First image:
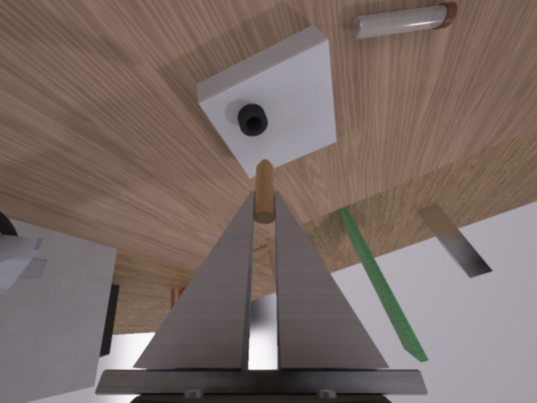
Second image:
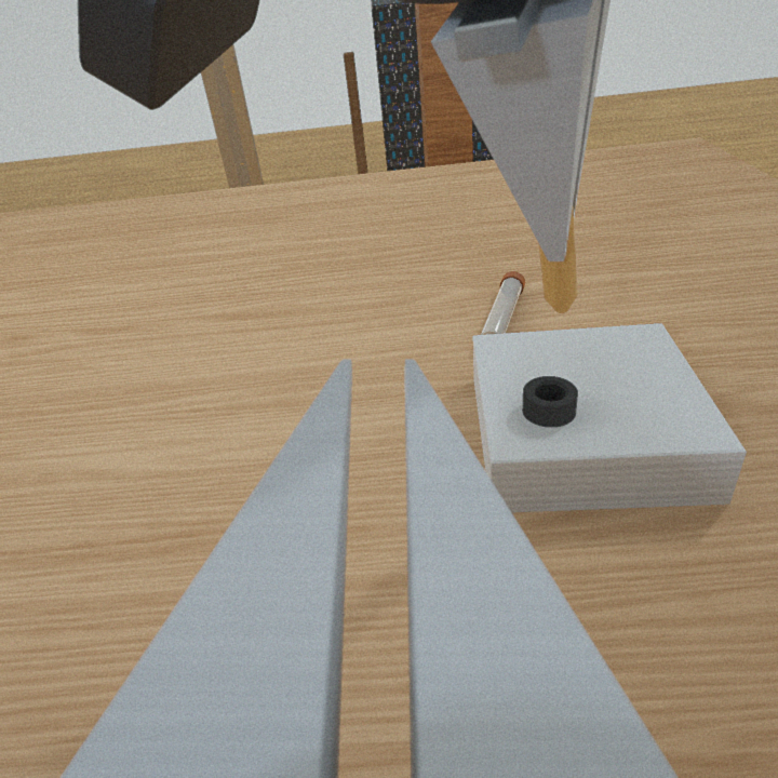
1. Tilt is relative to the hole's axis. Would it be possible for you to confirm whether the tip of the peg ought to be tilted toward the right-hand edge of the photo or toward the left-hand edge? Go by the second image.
It ought to be tilted toward the left-hand edge.

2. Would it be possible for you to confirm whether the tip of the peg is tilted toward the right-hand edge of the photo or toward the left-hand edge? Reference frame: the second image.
It is tilted toward the right-hand edge.

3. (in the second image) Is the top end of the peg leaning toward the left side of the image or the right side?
Left side

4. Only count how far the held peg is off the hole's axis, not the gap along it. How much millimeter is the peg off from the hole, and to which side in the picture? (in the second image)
2 mm to the right

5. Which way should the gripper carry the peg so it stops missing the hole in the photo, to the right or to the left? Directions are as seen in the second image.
It should carry it to the left.

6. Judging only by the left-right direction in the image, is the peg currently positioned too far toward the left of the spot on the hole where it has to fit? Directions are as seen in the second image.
No

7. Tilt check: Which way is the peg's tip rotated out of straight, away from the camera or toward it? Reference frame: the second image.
The tip is rotated 13° away from the camera.
